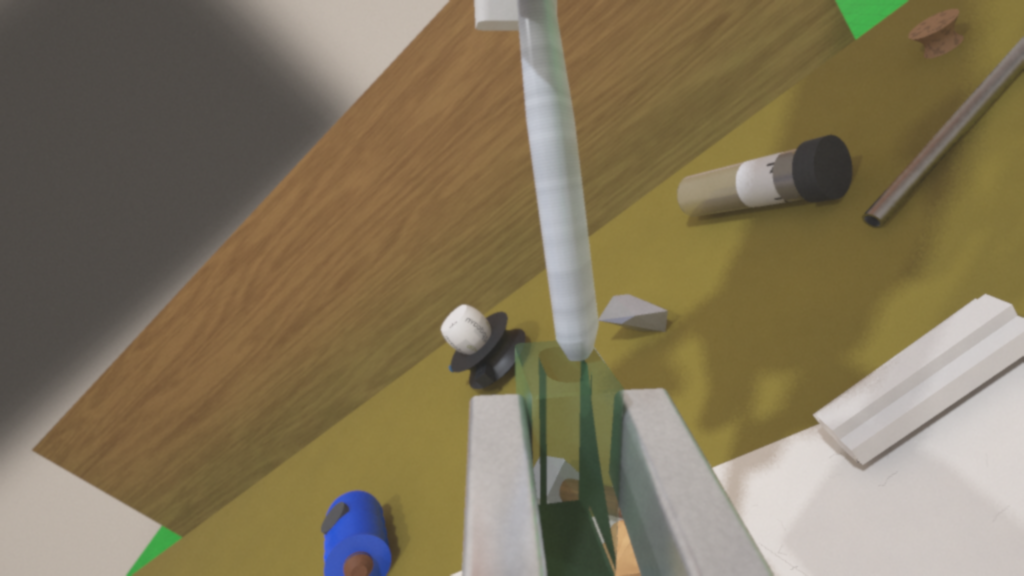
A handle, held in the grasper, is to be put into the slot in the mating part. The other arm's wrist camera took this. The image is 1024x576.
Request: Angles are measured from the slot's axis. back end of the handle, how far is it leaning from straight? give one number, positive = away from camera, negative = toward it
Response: +4.9°
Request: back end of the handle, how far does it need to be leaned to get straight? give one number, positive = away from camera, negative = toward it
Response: -4.9°
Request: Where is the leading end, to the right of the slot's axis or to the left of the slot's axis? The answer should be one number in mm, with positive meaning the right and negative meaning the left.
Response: +2.9
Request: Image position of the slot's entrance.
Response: (564, 363)
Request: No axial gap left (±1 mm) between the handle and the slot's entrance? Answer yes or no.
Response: Yes
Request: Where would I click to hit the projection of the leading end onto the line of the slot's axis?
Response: (564, 360)
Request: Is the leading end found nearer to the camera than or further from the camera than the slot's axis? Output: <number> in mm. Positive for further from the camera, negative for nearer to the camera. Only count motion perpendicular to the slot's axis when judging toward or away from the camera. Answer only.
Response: +3.1
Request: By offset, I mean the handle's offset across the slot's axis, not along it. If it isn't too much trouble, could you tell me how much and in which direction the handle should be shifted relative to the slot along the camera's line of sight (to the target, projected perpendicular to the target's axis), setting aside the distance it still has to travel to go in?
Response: 3.1 mm toward the camera
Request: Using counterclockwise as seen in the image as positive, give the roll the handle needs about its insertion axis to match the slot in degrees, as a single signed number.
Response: 28.6
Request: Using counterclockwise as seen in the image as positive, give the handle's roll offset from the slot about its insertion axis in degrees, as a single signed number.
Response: -28.6
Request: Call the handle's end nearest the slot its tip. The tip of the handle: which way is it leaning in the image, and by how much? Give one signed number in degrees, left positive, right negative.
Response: -7.6°
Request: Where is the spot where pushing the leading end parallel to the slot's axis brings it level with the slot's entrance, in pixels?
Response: (580, 356)
